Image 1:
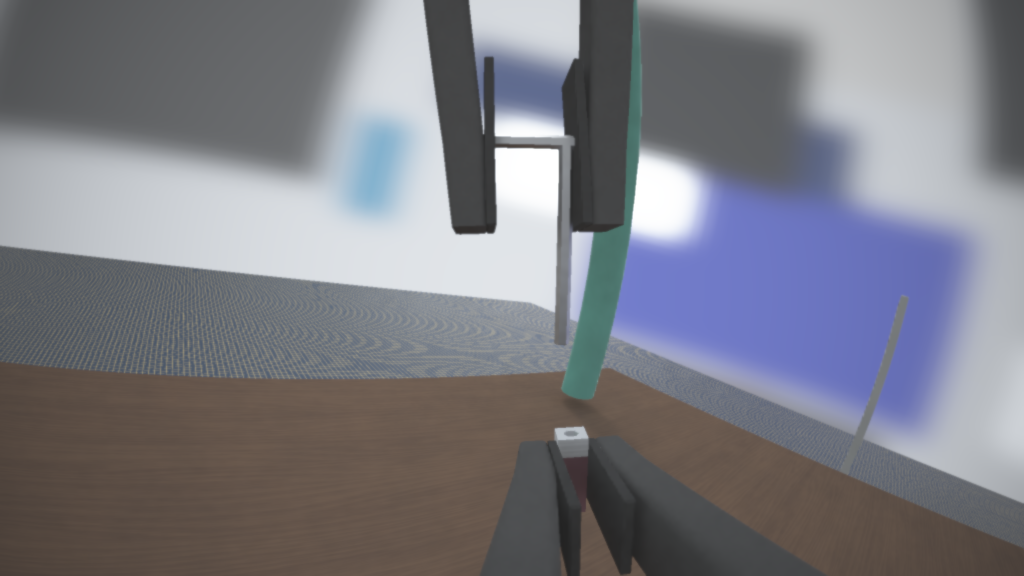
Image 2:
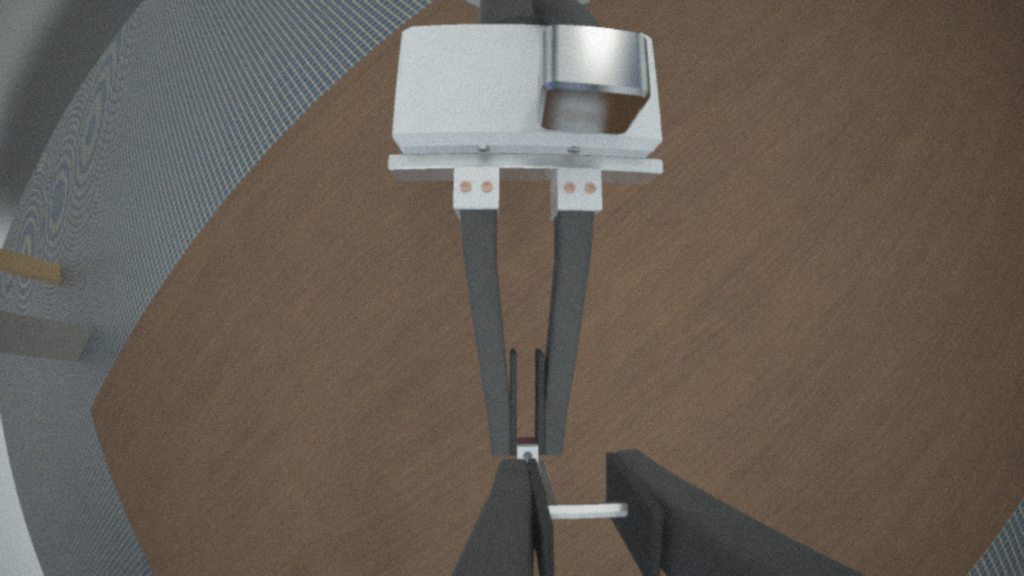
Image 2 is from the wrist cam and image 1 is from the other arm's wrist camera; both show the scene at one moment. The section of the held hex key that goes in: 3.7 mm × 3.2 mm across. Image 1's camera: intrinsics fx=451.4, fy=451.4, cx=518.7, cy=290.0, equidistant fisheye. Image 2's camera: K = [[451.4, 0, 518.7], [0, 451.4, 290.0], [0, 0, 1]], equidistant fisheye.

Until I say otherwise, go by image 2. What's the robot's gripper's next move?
Tilt the held hex key's rear end 2 degrees to the right, pivoting on its tip. Shift the held hex key 2.9 mm to the left and 2.2 mm toward the bottom of the picture. Then push it straight in.
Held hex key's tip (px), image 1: [561, 343]
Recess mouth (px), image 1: [571, 433]
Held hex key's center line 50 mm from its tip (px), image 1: [565, 139]
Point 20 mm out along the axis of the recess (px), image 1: [571, 362]
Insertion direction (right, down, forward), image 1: [0.02, 0.99, 0.13]
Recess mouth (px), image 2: [527, 456]
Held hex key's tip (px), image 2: [541, 464]
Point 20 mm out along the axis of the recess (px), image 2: [531, 467]
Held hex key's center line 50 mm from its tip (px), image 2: [552, 512]
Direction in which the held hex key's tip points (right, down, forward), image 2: [0.00, 0.16, 0.99]
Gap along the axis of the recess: 25.6 mm
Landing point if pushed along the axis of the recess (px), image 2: [535, 450]
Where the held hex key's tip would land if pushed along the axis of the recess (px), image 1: [561, 437]
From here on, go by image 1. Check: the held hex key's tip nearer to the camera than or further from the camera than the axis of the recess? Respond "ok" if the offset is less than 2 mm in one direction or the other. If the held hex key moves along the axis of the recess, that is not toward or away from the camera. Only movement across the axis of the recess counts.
Nearer
